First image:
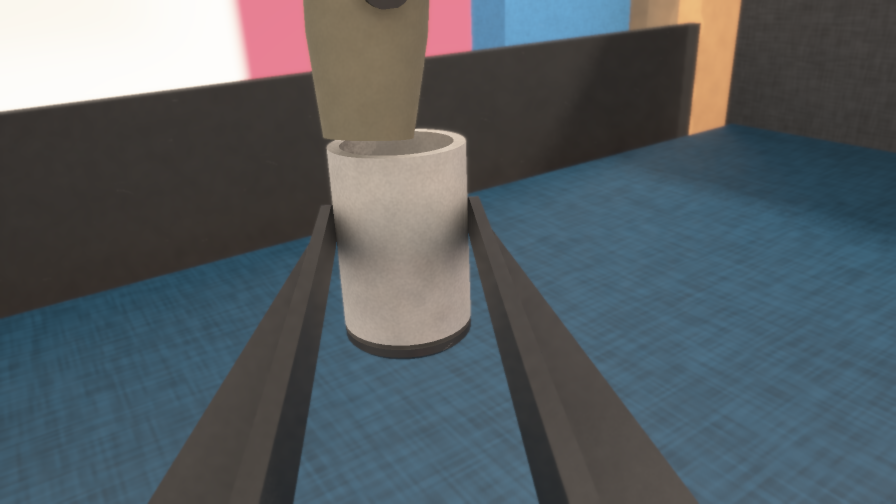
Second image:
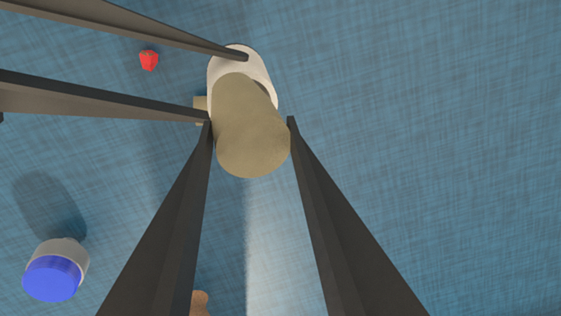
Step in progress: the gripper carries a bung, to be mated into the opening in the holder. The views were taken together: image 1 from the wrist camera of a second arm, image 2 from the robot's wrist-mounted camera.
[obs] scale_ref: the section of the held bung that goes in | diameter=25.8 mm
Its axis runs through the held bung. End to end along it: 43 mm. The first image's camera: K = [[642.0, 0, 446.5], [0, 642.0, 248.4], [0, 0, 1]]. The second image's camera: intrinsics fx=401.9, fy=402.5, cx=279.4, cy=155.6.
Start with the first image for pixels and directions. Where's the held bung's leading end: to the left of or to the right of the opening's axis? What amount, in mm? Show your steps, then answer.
Leading end at [368, 137], opening at [396, 142]
Gap along the axis ≈ 2.6 mm
Pushed straight in, it lands at [369, 148]
Its miss has a component of 27.2 px to the left
Scale that way ≈ 4.45 px/mm
Offset = 27.2 / 4.45 = 6.1 mm
Final answer: Left, 6.1 mm
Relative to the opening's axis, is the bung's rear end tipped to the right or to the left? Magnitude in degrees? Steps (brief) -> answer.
Leading end at [368, 137]
20 mm back along its center line: [367, 42]
If it were straight, that would be at [360, 42]
The difference has a component of 6.3 px to the right
At about 4.78 px/mm, that's 6.3 / 4.78 = 1.3 mm
Its rear end leans asin(1.3 / 20) = 4° that way, so its leading end points to the left
Final answer: Right, 4 deg
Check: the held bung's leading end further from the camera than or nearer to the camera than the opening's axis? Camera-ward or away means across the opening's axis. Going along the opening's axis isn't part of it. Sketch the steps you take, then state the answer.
The first image: leading end at [368, 137], opening at [396, 142]
The second image: leading end at [234, 93], opening at [243, 105]
Let g be the gap along the axis, d the offset away from the first image's camera, and s the offset to the right in the first image
s ≈ -6.1 mm
In the first image it looks 1.4 mm out along the axis: 0.98 g + 0.2 d = 1.4
In the second image it looks -2.7 mm across the axis (right is positive): 0.94 d - 0.35 s = -2.7
Solving: g = 2.5 mm, d = -5.1 mm
Final answer: Nearer
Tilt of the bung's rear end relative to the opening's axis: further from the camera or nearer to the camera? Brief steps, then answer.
If it were straight, the bung would be seen about 79° from end-on
It's seen about 86° from end-on
Its rear end leans 86 - 79 = 7° further from the camera, so its leading end points nearer to the camera
Final answer: Further
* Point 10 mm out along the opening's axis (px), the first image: [393, 98]
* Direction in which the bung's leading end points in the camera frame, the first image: [-0.01, 0.97, 0.24]
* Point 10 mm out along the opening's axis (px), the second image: [244, 114]
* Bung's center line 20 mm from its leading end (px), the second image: [242, 115]
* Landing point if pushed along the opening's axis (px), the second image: [233, 91]
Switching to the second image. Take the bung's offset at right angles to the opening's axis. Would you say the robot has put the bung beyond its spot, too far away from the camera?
No
